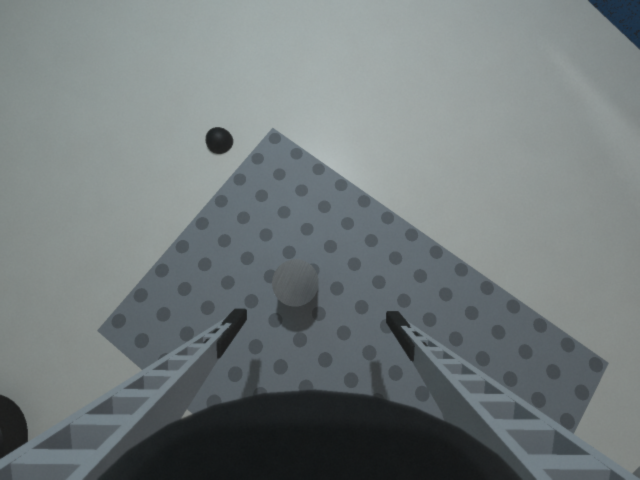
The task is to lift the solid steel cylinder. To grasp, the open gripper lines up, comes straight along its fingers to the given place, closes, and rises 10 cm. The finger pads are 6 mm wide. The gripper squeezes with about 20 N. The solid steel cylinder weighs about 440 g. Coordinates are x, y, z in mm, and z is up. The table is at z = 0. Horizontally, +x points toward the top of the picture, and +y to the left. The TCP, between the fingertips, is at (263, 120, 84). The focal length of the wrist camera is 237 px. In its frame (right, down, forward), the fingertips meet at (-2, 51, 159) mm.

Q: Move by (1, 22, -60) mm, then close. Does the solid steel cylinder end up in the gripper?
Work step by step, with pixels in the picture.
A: Open fingertips: (242, 304) and (343, 306)
Their height above the table: 24 mm
Way in: clear.
The fingers overlap it by 6 mm from their tips.
They only catch its edge, so the first finger pushes it aside.
Answer: No

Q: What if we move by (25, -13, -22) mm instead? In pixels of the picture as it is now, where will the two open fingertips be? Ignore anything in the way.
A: (273, 276) and (392, 278)

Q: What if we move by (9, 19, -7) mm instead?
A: (223, 300) and (355, 302)
